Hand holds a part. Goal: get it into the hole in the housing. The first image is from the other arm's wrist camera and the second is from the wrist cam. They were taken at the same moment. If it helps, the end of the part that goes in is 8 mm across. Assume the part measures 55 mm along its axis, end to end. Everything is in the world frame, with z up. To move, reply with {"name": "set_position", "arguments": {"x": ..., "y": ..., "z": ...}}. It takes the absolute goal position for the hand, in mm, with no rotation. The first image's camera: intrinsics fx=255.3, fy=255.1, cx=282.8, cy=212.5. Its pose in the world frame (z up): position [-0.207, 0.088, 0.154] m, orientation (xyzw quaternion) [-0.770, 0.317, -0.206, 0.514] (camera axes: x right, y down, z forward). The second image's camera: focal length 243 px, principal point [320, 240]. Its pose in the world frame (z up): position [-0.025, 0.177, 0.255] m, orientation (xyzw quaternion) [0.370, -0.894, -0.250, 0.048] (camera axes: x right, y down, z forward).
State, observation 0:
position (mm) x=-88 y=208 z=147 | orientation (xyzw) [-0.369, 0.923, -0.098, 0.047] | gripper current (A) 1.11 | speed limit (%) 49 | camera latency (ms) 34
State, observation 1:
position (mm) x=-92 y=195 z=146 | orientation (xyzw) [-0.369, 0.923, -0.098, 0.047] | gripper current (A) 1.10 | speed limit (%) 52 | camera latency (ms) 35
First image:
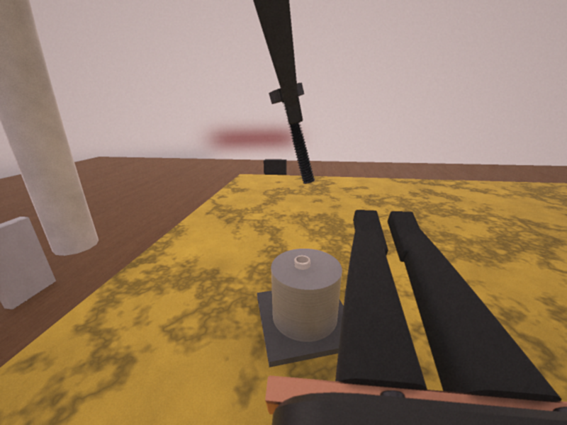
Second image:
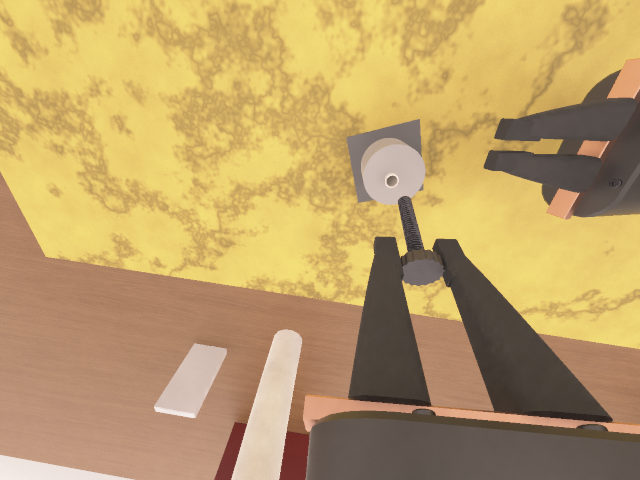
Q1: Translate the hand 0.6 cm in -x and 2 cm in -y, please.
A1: {"name": "set_position", "arguments": {"x": -98, "y": 175, "z": 146}}
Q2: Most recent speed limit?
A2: 52%
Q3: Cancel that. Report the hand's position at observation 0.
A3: x=-88 y=208 z=147
